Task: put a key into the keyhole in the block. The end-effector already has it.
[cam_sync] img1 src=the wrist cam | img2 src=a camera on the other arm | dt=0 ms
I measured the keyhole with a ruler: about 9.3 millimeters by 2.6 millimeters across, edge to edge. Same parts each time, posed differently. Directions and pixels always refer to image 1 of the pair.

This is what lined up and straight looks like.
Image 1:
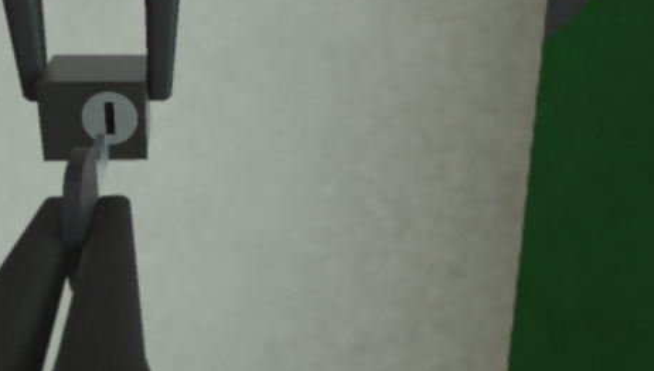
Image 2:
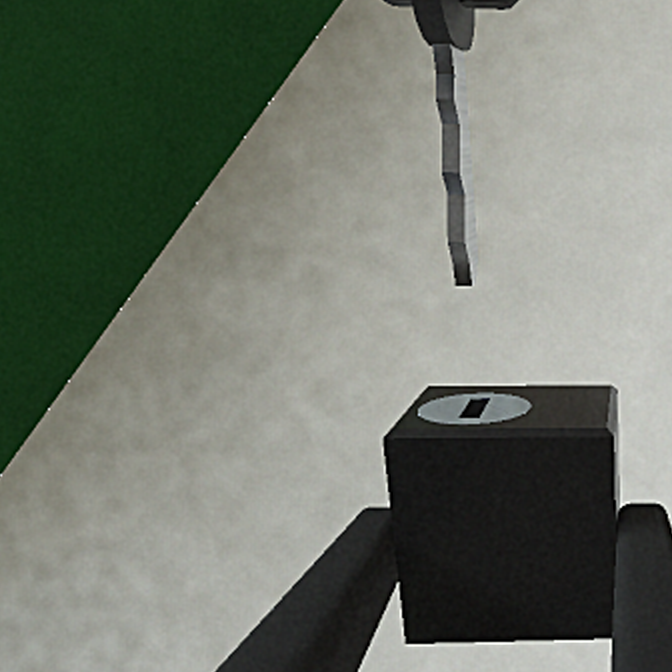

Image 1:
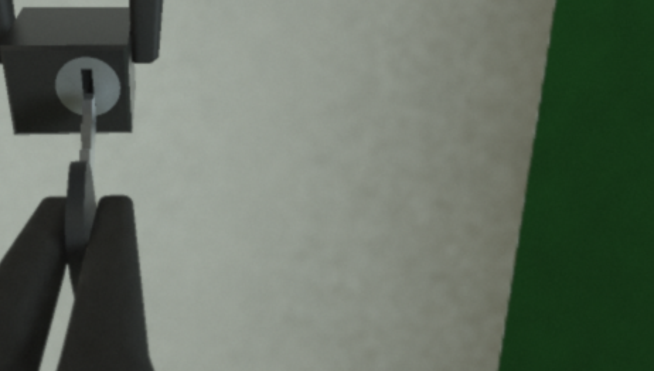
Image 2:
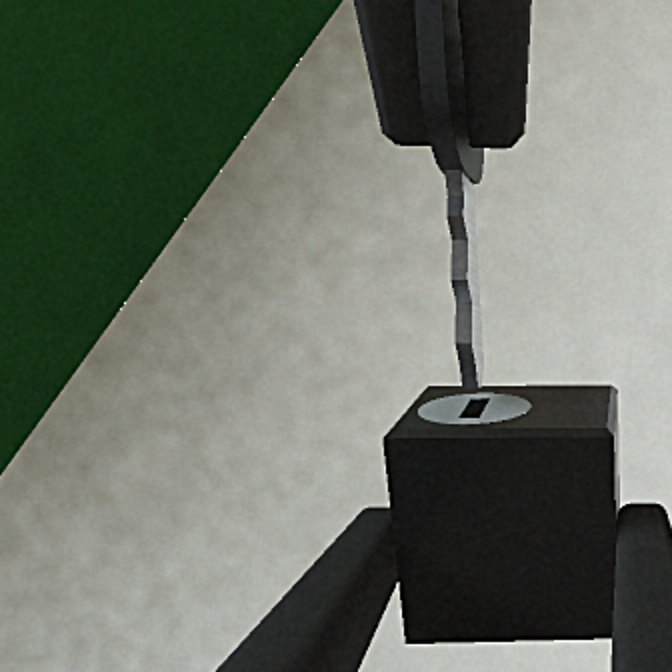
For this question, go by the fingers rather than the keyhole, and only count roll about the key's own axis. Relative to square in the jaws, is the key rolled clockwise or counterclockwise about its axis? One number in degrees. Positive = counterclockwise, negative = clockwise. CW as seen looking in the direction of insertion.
-1
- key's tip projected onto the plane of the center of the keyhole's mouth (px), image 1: (90, 93)

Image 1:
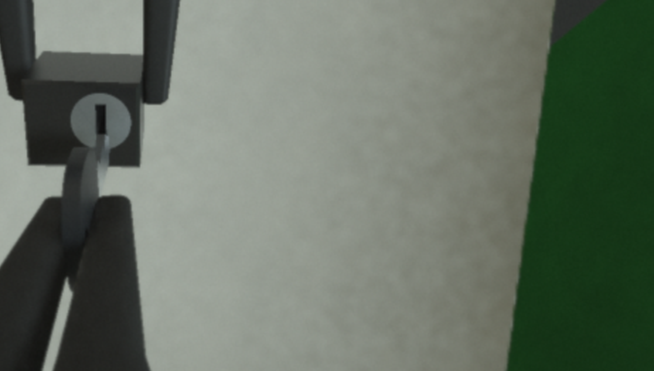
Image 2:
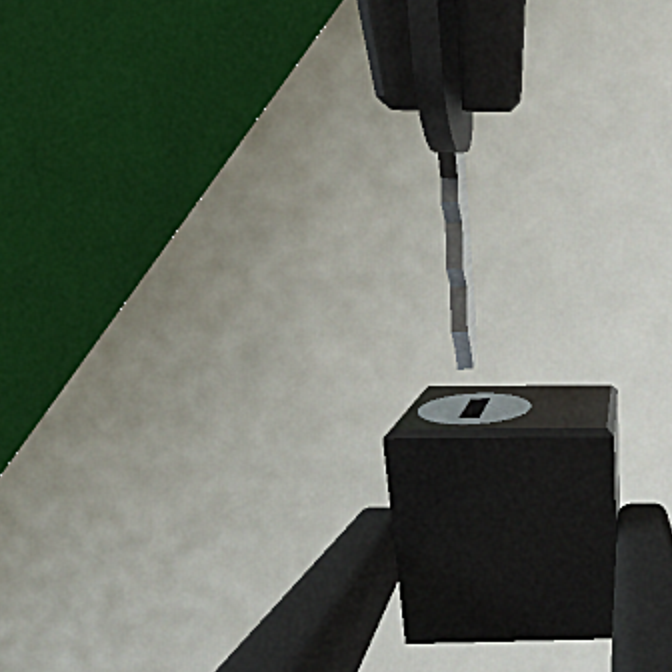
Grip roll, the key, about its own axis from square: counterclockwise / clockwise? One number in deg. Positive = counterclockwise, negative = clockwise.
0
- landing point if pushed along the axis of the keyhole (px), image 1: (106, 134)
